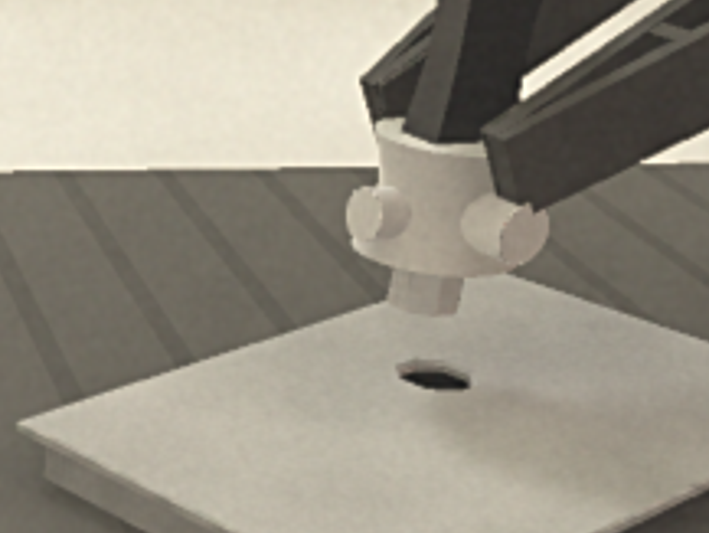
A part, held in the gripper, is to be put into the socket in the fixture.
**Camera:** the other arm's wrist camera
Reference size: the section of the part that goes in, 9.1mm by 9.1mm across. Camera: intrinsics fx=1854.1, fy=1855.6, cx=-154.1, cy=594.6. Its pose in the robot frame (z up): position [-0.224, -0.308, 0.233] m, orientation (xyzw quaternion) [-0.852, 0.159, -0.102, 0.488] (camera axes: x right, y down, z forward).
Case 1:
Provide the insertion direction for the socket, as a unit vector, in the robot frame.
[0.00, 0.00, -1.00]

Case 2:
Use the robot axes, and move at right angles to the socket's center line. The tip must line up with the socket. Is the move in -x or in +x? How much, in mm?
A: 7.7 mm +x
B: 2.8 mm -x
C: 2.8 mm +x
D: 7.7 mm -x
C

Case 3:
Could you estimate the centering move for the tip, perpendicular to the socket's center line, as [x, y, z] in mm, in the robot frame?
[2.8, -2.1, 0.0]

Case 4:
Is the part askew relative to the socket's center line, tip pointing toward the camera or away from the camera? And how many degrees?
3° toward

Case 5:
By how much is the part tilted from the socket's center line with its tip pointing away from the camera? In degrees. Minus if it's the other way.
-3

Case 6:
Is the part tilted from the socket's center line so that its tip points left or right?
left

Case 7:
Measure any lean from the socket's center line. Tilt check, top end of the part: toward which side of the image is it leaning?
Right

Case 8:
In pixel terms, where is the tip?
(422, 304)

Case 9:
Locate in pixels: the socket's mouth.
(436, 374)

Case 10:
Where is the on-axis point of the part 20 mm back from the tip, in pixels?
(454, 156)

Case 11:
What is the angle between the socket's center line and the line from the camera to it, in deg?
68

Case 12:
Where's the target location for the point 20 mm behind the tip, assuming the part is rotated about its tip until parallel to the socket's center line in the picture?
(449, 157)

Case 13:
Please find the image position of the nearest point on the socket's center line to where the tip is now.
(449, 308)

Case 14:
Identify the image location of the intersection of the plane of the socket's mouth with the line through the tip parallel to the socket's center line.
(410, 371)
